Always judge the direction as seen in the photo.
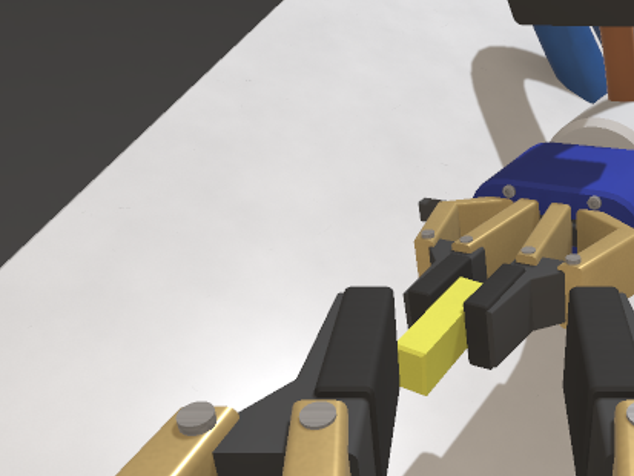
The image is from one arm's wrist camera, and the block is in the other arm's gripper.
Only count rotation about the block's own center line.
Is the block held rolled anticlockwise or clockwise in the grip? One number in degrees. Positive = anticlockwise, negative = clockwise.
-7
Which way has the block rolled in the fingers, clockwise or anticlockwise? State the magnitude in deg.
Clockwise, 7°
